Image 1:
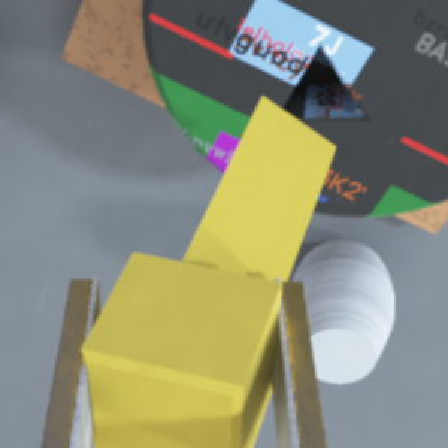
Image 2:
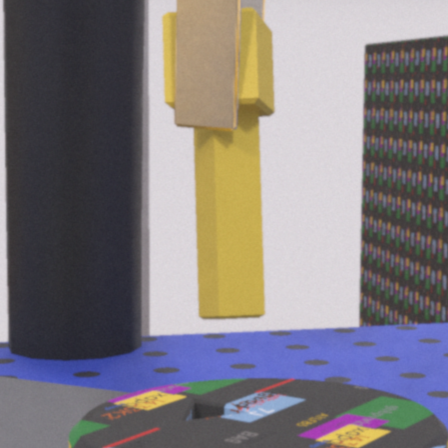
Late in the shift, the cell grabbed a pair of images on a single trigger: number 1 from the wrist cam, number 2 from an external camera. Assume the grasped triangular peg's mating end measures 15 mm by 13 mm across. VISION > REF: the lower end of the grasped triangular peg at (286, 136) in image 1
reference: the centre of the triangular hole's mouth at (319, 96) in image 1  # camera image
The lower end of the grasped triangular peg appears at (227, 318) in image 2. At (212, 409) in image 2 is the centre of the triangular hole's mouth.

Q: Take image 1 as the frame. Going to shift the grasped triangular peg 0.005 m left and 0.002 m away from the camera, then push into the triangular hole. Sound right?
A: Not yet. That move goes the wrong way. Tilt the grasped triangular peg's back end 10° right and 4° toward the camera, pivoting on its leading end. Twist it 24° clockwise, as seen from its back end. Move the grasped triangular peg 0.005 m right and 0.002 m away from the camera. Then guide it straight in.

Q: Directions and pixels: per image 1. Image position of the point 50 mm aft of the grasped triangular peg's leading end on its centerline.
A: (198, 340)

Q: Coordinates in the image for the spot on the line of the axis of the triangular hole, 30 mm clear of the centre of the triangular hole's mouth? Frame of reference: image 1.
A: (312, 185)

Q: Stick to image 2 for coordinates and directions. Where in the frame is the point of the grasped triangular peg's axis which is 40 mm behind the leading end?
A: (222, 136)

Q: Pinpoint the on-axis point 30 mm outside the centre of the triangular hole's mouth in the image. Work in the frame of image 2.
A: (212, 272)

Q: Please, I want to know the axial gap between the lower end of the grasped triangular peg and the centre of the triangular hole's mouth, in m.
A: 0.019 m

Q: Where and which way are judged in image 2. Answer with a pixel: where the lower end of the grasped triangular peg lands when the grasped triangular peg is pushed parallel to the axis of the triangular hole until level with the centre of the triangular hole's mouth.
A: (227, 404)

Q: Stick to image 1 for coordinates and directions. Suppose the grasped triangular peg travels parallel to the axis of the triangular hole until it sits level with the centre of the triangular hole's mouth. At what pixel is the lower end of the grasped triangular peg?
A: (293, 82)
